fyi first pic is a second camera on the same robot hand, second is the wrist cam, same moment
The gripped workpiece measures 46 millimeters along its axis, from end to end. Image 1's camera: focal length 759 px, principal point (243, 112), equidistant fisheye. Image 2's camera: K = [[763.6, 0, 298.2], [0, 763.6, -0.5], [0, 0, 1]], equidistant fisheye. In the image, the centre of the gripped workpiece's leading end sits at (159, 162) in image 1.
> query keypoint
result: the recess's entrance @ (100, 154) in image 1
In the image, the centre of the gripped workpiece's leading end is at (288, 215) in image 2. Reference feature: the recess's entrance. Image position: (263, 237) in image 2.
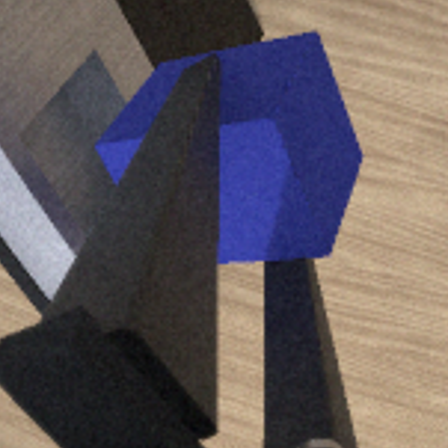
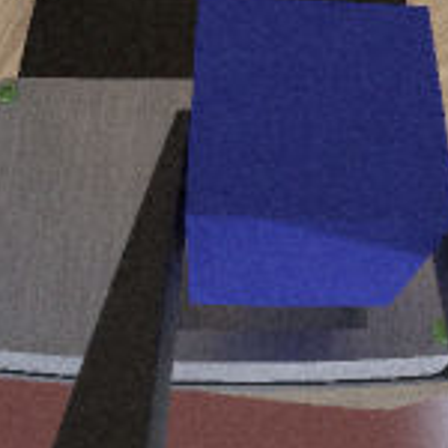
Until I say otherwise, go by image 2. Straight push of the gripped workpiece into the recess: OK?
No. Swing the gripped workpiece's rear end 5° left and 2° away from the camera, pivoting on its leading end. Move the gripped workpiece 5.1 mm left and 2.7 mm away from the camera. Then slide it straight in.
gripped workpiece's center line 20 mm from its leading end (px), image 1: (227, 153)
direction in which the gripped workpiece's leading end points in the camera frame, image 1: [-0.88, 0.14, 0.46]
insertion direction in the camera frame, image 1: [-0.86, 0.23, 0.46]
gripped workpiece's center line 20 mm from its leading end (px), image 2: (300, 173)
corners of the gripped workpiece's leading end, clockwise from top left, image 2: (196, 128), (374, 134), (388, 305), (189, 303)
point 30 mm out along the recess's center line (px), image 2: (262, 176)
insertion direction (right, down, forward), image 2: [-0.04, 0.65, 0.76]
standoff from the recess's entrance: 18.4 mm
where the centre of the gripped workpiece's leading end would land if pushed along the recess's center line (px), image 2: (286, 249)
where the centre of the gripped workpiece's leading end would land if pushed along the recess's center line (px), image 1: (105, 175)

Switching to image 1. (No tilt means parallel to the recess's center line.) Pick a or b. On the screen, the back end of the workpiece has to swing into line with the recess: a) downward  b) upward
b

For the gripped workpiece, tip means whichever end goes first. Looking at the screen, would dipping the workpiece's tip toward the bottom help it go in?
Yes
